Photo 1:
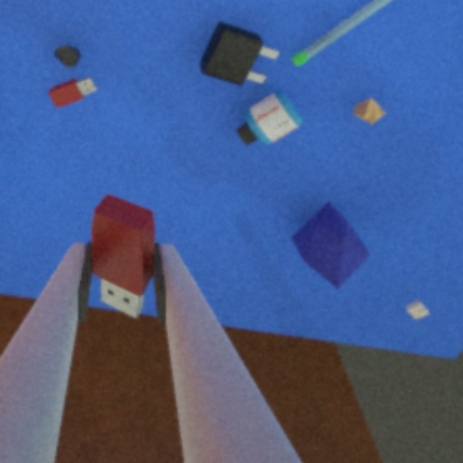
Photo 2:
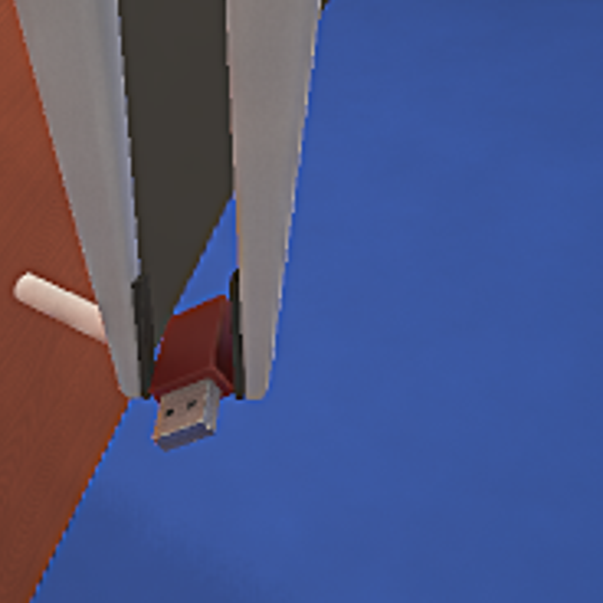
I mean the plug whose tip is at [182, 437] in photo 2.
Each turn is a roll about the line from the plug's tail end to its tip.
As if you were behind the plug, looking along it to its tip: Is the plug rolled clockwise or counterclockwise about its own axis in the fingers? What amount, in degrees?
27.1 degrees clockwise

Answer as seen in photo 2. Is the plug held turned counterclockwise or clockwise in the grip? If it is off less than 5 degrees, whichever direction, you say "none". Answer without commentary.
counterclockwise
